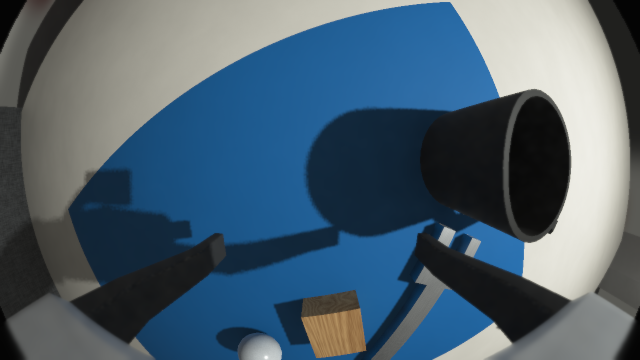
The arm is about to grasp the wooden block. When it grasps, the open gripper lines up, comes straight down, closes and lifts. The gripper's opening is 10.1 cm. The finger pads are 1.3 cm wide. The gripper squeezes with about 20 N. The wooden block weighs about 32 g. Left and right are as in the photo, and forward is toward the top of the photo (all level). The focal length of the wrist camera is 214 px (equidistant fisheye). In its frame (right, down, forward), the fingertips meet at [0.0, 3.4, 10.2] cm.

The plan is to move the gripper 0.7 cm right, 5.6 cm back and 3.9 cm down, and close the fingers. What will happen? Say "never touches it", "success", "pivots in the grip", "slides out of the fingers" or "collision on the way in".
slides out of the fingers
